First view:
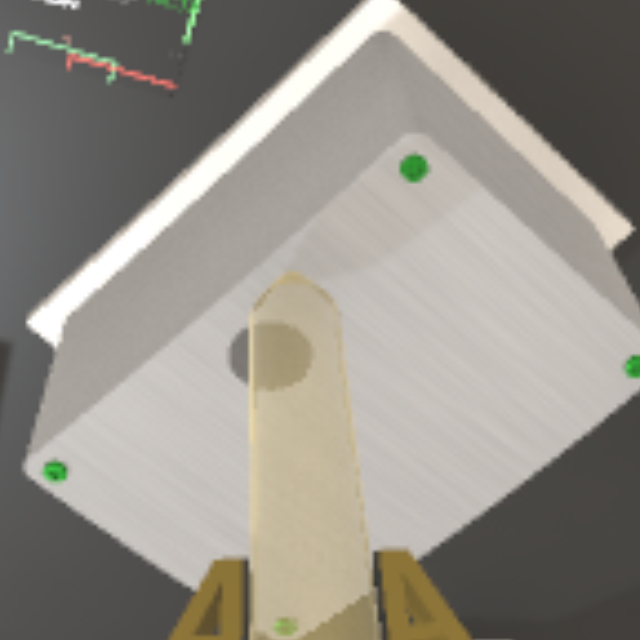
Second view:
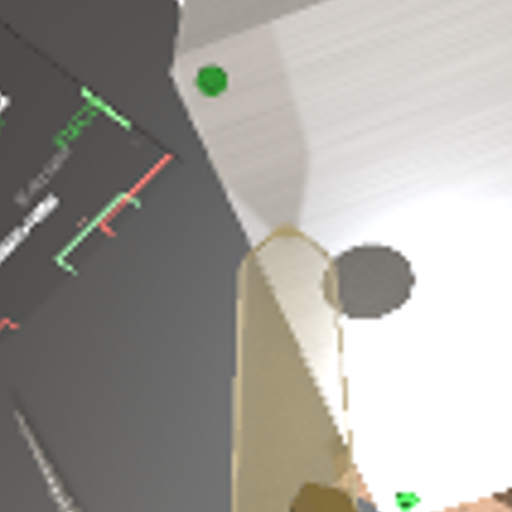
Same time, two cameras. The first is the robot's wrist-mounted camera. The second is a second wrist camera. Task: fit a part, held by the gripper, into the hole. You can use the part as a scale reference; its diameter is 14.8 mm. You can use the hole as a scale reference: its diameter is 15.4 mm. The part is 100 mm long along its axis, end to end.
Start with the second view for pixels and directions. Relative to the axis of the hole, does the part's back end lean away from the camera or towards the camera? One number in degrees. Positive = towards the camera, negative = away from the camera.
0

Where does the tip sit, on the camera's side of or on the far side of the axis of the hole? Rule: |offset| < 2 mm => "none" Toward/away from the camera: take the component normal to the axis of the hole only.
Camera's side

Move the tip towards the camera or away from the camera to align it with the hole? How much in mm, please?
Away, 11.3 mm

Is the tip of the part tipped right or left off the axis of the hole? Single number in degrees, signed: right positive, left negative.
0

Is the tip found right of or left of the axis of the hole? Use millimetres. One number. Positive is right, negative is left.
-12.7
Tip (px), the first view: (292, 279)
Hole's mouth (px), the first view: (270, 356)
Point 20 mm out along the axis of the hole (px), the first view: (271, 422)
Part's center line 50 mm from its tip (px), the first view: (303, 459)
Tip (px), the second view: (286, 233)
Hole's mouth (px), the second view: (368, 283)
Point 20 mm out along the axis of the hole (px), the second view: (377, 354)
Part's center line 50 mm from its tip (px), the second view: (292, 430)
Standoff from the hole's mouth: 0.2 mm
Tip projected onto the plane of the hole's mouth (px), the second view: (286, 232)
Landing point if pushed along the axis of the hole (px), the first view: (291, 279)

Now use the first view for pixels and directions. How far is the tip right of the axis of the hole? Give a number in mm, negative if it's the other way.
+4.2

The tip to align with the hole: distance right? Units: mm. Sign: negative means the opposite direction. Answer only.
-4.2
